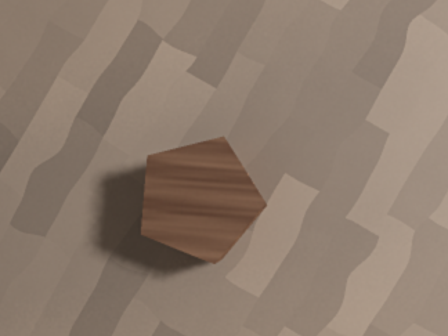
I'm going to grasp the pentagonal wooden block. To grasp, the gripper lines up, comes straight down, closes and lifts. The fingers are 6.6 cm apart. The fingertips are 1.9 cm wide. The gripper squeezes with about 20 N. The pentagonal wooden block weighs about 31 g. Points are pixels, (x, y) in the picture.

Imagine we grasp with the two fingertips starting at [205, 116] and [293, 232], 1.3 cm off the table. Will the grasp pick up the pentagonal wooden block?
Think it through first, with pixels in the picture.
Way in: clear.
The fingers overlap it by 1.4 cm from their tips.
Width at the pads: 3.8 cm
Once gripped, the pads press on it about 20° from head-on.
Weight: about 31 g
Center of mass: [203, 199], 2.0 cm horizontally from the middle of where it's gripped
The pads can hold that.
Answer: Yes.
